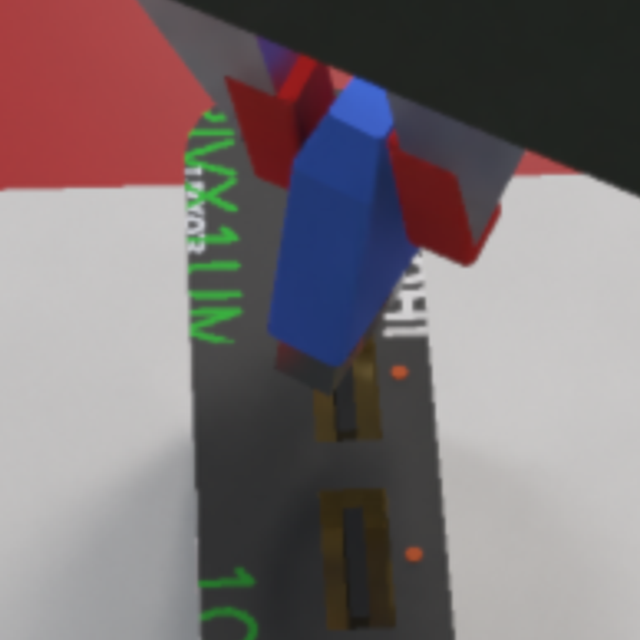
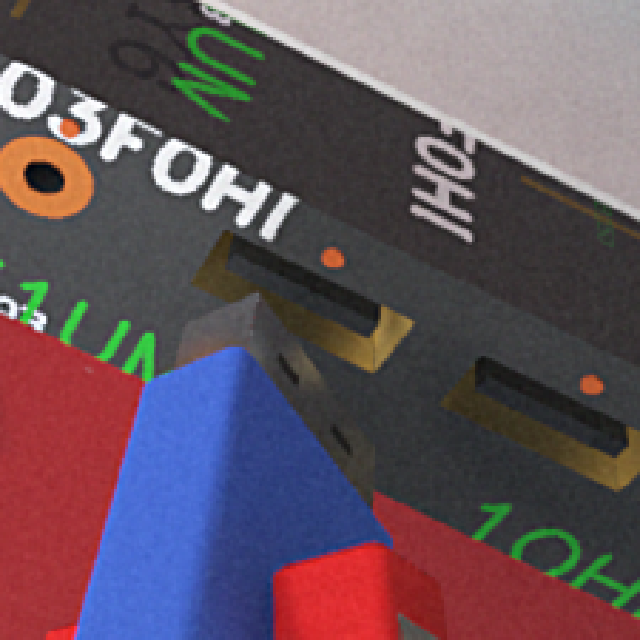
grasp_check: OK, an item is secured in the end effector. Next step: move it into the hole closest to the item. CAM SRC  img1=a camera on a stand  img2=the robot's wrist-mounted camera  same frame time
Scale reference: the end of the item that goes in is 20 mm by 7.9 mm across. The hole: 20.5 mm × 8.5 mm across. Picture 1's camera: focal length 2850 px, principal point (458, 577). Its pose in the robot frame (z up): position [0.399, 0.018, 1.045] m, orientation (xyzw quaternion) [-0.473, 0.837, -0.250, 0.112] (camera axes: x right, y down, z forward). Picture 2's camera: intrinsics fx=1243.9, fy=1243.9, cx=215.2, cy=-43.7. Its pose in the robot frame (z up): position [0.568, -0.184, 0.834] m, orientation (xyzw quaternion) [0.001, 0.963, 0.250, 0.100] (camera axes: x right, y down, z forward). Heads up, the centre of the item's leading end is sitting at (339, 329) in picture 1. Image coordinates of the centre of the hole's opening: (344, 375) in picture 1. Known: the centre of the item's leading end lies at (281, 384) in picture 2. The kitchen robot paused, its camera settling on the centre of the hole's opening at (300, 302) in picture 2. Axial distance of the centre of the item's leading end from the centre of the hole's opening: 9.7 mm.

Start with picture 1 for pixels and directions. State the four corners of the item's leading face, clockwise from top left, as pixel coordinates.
(347, 263), (402, 290), (329, 398), (273, 370)
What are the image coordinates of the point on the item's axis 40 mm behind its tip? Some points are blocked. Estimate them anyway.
(379, 121)
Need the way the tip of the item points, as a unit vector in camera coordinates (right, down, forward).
[-0.15, 0.52, 0.84]
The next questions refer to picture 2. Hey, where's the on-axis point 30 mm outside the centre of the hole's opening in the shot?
(248, 583)
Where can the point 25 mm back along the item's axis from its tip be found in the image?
(247, 629)
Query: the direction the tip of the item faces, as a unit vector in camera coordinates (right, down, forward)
[0.15, -0.40, 0.90]
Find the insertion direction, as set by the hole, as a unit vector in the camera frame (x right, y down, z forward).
[0.19, -0.48, 0.86]
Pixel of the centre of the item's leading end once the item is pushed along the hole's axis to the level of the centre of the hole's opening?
(296, 307)
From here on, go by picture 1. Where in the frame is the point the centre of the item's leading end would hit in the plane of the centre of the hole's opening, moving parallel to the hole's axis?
(337, 375)
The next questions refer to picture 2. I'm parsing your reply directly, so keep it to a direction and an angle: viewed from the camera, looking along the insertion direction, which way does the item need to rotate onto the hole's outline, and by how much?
counterclockwise 31°
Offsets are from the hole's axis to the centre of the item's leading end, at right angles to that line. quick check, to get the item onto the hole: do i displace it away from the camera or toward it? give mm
toward the camera, 0.8 mm
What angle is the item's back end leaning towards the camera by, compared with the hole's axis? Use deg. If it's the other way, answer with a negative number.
5
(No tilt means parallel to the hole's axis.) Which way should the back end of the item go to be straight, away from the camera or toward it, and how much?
Away from the camera, 5 degrees.
